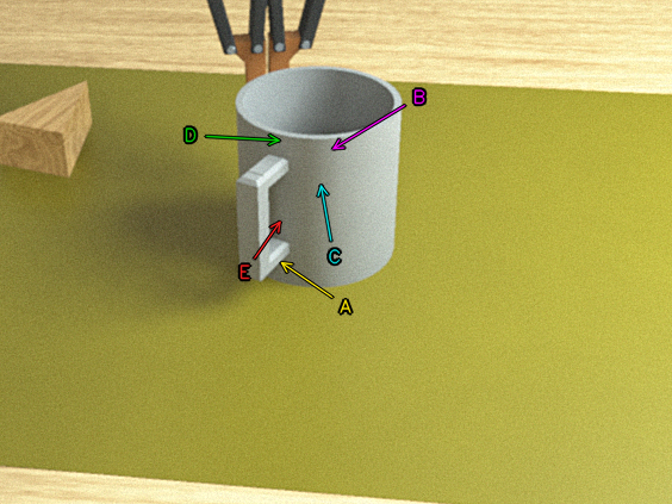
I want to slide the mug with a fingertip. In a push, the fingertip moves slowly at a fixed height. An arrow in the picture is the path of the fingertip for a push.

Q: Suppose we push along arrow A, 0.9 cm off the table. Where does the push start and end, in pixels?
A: From (332, 297) to (281, 262)

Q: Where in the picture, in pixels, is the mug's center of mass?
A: (312, 190)

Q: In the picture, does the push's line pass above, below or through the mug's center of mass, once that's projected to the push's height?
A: Below it

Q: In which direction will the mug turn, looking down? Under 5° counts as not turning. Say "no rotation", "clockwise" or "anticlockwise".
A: clockwise
